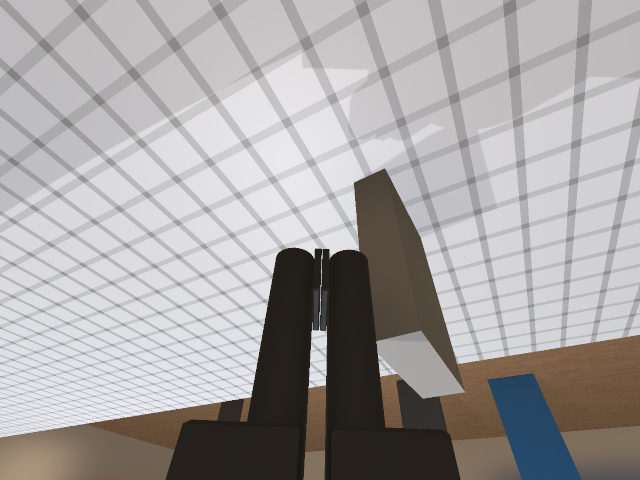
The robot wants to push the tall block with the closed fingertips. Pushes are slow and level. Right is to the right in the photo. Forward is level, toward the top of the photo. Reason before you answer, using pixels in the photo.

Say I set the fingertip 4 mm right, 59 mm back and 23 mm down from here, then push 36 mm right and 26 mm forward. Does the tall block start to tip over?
Center of mass: (402, 274)
Path: (330, 308) to (409, 279)
The push is 51 mm up, and the edge of the base is 9 mm past the center of mass.
Tipping takes table friction over about 0.2, and most tables have more.
Answer: Yes.
